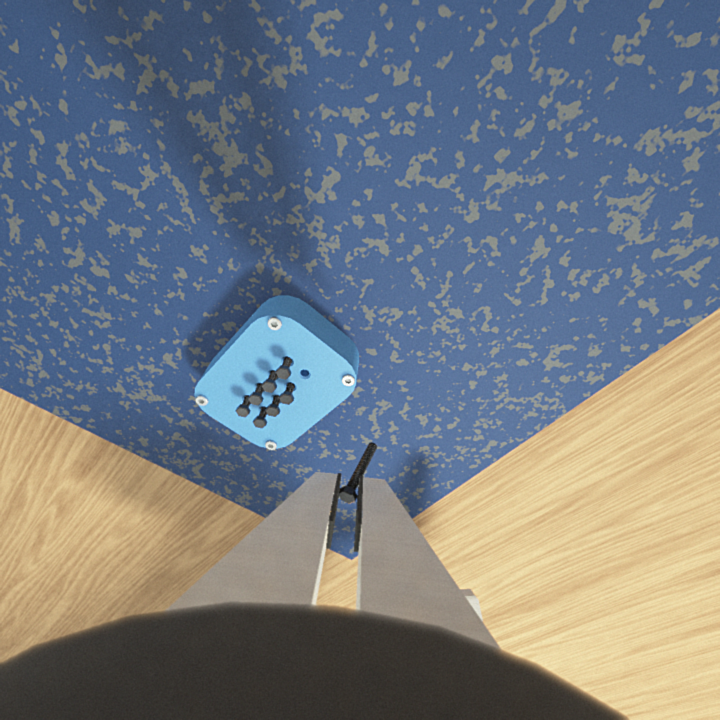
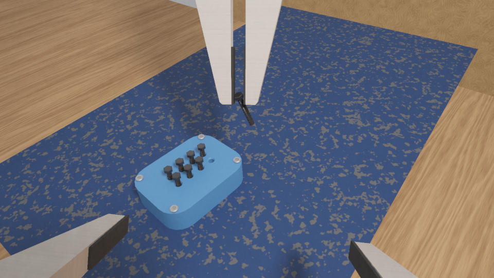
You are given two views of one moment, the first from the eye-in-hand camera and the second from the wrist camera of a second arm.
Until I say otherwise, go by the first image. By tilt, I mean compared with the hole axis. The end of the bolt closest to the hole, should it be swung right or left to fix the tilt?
It should be swung left.
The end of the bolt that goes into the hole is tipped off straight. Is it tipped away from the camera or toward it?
toward
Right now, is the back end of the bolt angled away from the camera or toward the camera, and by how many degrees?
Away from the camera, 4 degrees
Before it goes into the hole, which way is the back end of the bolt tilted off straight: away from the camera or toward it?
The back end is tilted 4° away from the camera.
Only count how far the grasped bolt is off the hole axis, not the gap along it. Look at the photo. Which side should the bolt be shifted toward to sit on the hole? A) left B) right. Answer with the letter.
A
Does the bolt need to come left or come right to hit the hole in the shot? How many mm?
Left, 26.6 mm
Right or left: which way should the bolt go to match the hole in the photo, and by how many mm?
Left, 26.6 mm
